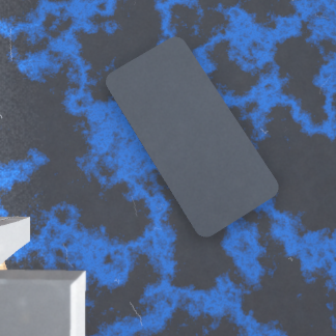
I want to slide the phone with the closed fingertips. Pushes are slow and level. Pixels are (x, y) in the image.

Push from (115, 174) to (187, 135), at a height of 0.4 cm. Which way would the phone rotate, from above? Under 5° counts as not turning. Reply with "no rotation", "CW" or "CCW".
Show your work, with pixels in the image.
In the image, it goes mostly right.
The center of mass is at (190, 134).
The push's line passes through the center of mass.
Pushing right, through the center of mass, slides it with almost no turn.
Answer: no rotation
